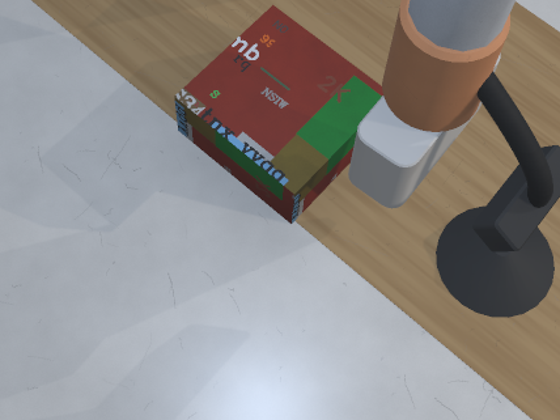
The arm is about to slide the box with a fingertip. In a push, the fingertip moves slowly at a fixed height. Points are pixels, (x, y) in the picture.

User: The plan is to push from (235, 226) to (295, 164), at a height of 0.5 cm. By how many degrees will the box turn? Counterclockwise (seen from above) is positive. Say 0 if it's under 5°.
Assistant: 23
